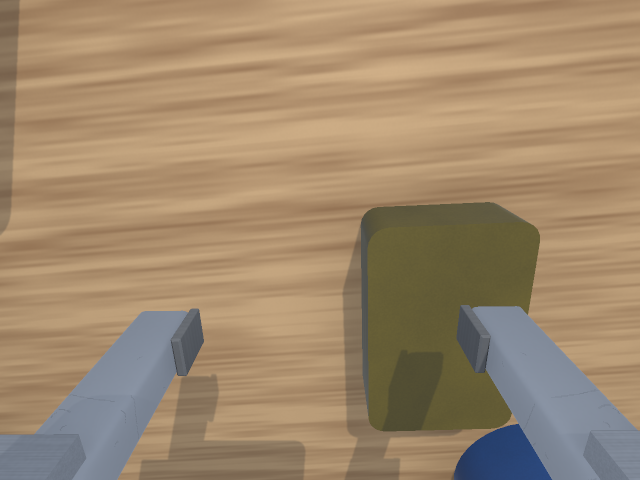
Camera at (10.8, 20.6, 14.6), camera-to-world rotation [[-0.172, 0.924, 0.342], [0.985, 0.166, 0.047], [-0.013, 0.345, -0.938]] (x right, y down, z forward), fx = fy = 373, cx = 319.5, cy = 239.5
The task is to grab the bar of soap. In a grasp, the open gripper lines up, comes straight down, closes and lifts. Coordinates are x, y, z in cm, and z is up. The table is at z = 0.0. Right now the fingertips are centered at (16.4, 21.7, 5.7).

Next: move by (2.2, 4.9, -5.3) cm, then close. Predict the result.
It's held firmly, and lifts cleanly.

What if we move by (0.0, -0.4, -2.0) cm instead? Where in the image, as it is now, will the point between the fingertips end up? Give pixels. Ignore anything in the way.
(315, 287)

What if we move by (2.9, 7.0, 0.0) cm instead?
(532, 436)

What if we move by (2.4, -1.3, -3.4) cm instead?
(284, 321)

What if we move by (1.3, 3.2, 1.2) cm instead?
(440, 409)

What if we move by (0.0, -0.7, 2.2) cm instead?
(300, 373)

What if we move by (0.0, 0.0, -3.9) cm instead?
(328, 265)

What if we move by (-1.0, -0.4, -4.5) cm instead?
(321, 232)
